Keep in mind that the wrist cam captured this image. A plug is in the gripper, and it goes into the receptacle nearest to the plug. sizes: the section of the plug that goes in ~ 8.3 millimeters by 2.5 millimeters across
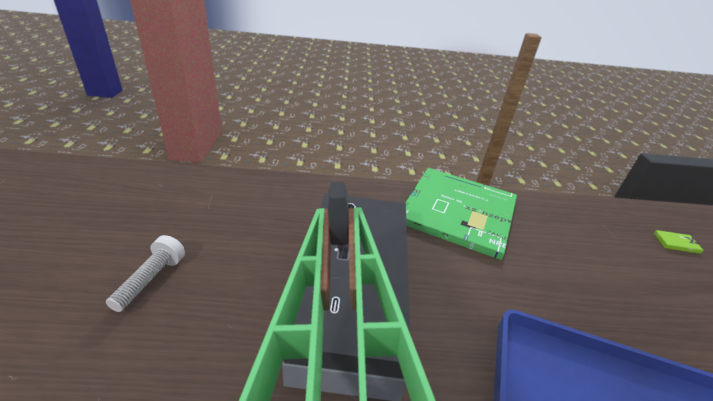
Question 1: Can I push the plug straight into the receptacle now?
No. Swing the plug's top 6° right and 7° farther from the camera, pivoting on its tip. Turn it 7° clockwise, as seen from its top. Move the plug 6.4 mm closer to the camera. Then guide it straight in.

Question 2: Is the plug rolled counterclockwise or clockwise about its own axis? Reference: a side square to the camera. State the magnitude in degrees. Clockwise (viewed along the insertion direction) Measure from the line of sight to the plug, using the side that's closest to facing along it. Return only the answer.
3° clockwise

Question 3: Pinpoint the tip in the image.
[340, 244]

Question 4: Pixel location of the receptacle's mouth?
[335, 304]

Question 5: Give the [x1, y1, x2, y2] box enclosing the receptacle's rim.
[331, 297, 338, 312]

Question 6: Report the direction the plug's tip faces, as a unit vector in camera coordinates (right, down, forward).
[0.02, 0.72, 0.69]

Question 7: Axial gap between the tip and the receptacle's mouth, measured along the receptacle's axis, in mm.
33.5 mm

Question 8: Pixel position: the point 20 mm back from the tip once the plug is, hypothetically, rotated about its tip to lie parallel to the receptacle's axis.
[343, 208]

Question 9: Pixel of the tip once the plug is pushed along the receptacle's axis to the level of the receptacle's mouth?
[336, 294]
